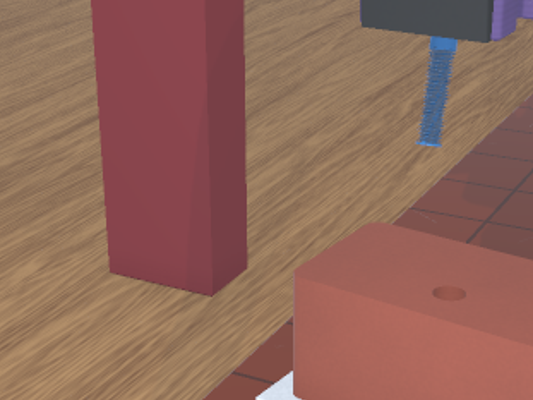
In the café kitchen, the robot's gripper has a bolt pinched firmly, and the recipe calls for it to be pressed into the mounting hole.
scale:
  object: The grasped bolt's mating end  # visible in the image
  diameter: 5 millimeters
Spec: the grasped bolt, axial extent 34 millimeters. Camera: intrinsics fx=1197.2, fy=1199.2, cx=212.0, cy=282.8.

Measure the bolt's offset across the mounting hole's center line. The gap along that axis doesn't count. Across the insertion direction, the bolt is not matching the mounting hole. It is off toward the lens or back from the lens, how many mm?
Back from the lens, 1.5 mm.
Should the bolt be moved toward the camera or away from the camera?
toward the camera
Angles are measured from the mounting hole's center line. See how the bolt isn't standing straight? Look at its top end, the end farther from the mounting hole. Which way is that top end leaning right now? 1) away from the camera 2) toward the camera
1
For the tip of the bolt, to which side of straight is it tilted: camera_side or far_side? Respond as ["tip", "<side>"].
["tip", "camera_side"]
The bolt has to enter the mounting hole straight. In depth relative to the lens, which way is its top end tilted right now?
Away from the lens
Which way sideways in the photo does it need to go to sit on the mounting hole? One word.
right
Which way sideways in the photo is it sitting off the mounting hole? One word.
left
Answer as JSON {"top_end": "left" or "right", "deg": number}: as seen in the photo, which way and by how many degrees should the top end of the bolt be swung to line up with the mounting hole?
{"top_end": "left", "deg": 5}
